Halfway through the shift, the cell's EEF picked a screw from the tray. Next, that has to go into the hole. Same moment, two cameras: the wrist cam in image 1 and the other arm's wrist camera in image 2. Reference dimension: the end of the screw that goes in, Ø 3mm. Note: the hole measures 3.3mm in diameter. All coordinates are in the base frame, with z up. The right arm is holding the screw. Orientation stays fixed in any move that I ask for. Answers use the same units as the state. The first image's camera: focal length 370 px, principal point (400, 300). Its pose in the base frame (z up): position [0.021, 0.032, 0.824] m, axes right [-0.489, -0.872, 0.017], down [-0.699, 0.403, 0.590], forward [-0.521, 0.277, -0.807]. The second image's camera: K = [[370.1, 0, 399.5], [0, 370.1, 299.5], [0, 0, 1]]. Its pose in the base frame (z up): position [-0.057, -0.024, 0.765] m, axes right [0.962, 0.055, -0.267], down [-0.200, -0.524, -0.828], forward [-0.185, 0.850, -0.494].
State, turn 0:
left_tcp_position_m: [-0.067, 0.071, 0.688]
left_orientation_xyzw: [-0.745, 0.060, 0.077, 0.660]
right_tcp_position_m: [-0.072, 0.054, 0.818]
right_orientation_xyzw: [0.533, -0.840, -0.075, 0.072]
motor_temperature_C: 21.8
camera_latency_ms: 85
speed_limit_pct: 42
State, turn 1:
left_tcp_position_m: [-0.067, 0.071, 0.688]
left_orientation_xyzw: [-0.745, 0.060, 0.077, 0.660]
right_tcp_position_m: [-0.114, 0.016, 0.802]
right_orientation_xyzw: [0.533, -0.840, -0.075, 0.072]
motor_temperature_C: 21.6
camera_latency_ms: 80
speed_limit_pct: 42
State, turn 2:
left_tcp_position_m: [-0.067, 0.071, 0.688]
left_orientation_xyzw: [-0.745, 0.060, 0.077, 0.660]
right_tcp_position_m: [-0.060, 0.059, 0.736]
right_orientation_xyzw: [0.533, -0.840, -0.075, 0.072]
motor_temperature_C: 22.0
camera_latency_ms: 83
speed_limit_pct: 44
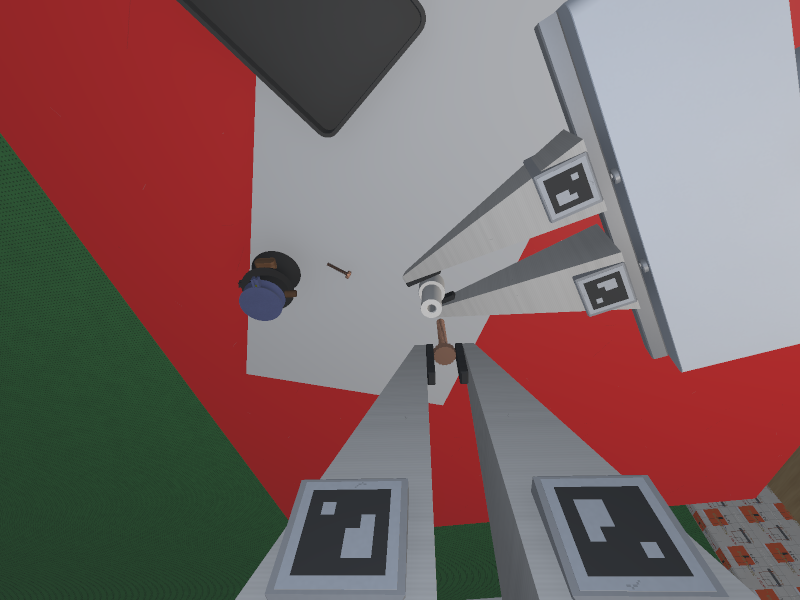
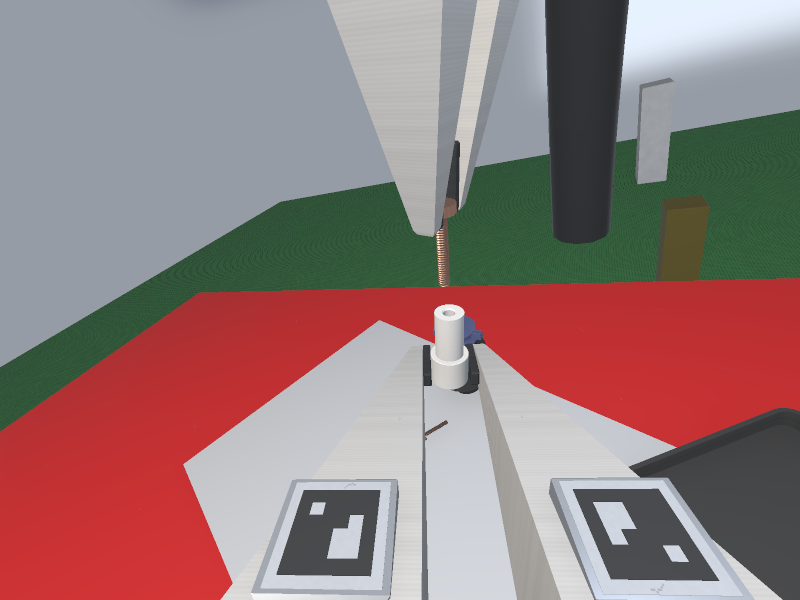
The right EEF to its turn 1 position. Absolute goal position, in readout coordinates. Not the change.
[-0.114, 0.016, 0.802]

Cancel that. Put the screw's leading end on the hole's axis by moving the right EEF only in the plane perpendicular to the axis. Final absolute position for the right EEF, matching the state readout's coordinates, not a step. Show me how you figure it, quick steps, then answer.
Now at [-0.060, 0.059, 0.736]
Move by [0.001, 0.003, 0.000]
x: -0.060 + 0.001 = -0.059
y: 0.059 + 0.003 = 0.062
z: 0.736 + 0.000 = 0.736
=> [-0.059, 0.062, 0.736]
